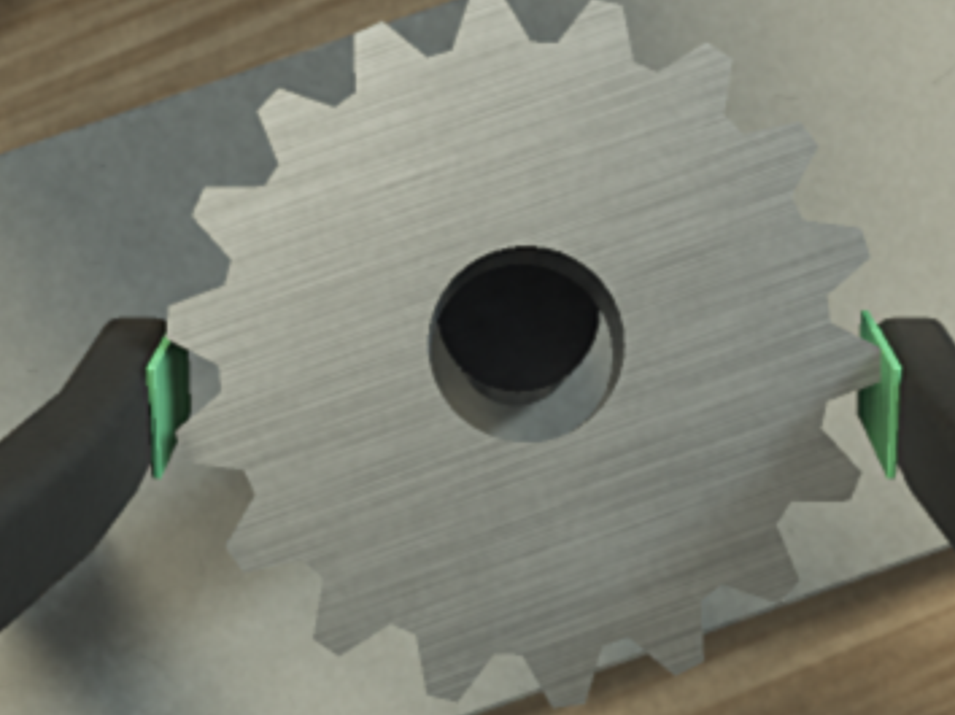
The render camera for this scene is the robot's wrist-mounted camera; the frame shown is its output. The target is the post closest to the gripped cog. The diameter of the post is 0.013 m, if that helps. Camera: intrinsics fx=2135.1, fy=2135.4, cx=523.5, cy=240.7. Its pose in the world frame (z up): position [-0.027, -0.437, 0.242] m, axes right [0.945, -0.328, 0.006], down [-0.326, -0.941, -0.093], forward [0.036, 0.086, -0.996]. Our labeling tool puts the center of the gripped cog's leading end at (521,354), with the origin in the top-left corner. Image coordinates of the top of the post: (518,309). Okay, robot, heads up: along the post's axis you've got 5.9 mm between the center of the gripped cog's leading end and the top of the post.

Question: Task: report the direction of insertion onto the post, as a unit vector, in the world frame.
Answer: [0.00, 0.00, -1.00]

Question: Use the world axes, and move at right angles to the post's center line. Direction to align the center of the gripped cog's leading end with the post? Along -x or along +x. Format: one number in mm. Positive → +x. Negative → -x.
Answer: 1.1

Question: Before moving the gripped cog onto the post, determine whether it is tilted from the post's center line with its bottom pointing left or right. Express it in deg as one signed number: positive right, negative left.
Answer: -1

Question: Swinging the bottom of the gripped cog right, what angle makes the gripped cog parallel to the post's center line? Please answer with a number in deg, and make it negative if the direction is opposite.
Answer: 1

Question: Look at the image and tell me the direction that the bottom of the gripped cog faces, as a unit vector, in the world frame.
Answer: [-0.03, -0.01, -1.00]

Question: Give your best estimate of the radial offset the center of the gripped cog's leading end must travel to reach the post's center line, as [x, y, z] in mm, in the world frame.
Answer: [1.1, 3.7, 0.0]

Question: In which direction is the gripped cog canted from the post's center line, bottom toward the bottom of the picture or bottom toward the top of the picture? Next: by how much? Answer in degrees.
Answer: down, 1°

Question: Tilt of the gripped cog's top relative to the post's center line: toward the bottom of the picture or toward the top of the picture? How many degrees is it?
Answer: up, 1°

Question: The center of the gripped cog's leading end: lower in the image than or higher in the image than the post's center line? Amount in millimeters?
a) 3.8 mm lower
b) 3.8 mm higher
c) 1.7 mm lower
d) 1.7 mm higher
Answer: a

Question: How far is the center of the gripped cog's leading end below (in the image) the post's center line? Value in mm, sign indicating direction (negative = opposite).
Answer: 3.8

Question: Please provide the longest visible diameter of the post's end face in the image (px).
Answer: 165 px

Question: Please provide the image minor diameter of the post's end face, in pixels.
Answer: 163 px

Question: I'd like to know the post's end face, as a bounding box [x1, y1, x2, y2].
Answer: [436, 227, 600, 391]

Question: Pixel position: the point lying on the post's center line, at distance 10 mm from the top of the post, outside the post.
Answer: (519,301)

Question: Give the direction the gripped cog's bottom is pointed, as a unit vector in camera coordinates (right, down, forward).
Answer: [-0.03, 0.11, 0.99]

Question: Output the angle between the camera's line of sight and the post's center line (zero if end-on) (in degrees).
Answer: 4°

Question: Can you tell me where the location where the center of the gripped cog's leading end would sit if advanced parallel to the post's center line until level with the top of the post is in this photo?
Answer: (520,357)
